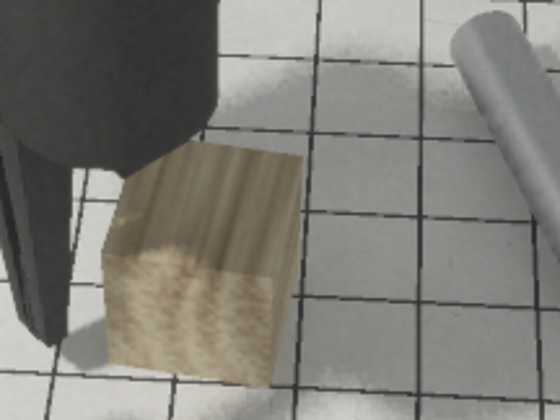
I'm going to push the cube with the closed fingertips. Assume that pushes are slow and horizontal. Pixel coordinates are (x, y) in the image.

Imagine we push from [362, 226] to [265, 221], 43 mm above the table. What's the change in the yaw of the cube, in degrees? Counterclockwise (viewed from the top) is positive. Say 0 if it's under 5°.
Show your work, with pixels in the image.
In the image, it goes mostly left.
The center of mass is at [204, 260]. Projected to the push's height, it's at [204, 219].
The push's line passes through the center of mass.
Pushing left, through the center of mass, slides it with almost no turn.
Answer: 0
